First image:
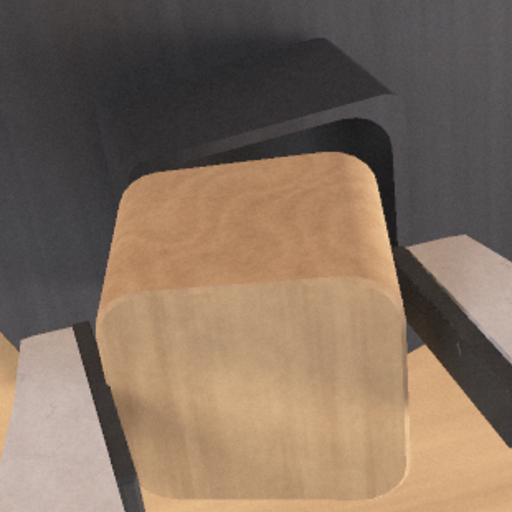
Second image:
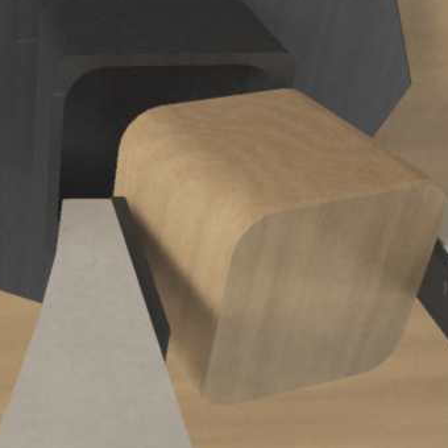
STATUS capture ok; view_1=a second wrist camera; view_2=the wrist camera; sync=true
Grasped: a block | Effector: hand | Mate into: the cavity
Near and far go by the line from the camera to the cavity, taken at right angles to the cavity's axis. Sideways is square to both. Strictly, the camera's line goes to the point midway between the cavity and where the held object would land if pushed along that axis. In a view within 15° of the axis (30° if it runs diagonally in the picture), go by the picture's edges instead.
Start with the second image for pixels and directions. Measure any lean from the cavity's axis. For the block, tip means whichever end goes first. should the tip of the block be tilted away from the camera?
yes
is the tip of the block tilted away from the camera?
no
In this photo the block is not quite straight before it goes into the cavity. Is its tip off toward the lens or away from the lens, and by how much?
Toward the lens, 9°
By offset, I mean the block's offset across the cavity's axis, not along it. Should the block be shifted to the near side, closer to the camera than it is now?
Yes
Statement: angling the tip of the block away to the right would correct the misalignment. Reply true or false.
true
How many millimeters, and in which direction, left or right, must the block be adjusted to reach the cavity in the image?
3 mm, left
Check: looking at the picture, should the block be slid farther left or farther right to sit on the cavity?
Farther left
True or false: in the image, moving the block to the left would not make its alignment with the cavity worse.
True
